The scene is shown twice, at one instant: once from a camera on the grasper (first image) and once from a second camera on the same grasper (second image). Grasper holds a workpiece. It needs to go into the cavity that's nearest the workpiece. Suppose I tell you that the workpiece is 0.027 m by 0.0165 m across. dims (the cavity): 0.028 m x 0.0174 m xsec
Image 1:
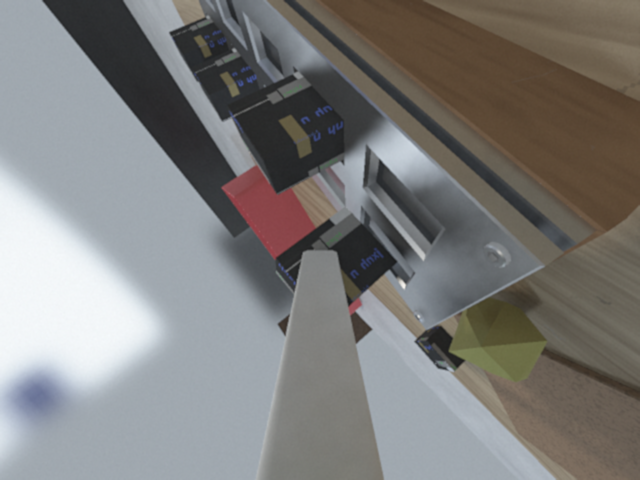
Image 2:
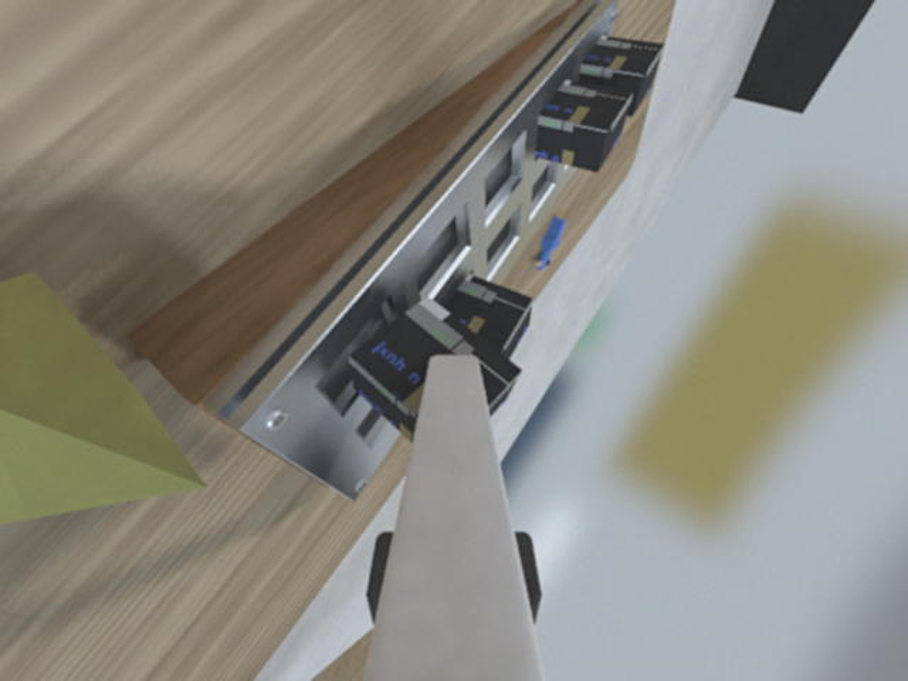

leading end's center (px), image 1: (364, 241)
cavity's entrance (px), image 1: (383, 248)
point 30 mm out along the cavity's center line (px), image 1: (313, 291)
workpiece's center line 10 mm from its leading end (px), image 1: (346, 257)
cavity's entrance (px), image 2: (366, 357)
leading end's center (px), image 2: (389, 341)
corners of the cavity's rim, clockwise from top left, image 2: (389, 299), (402, 335), (343, 413), (319, 384)
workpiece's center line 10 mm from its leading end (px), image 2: (416, 364)
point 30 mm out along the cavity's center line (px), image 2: (463, 407)
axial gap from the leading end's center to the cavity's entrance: 0.0036 m
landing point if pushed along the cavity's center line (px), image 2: (379, 336)
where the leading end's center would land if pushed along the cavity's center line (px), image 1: (372, 236)

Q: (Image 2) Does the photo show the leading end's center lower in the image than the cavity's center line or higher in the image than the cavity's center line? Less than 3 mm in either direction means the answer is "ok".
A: higher

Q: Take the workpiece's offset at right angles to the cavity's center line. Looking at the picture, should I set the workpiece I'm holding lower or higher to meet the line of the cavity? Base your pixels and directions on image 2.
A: lower

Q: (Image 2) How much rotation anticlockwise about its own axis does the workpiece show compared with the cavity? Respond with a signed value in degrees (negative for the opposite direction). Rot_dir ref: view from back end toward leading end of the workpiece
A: -10

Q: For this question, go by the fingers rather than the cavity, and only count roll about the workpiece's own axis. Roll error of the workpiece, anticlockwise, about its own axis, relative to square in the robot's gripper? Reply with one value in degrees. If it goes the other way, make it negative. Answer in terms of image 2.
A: -10

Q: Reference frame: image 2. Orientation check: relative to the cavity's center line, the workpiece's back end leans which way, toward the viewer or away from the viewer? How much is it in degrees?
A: 4° away

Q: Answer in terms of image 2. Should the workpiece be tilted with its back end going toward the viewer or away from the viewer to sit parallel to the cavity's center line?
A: toward

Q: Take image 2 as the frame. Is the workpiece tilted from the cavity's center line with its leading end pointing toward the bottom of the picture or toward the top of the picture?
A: up
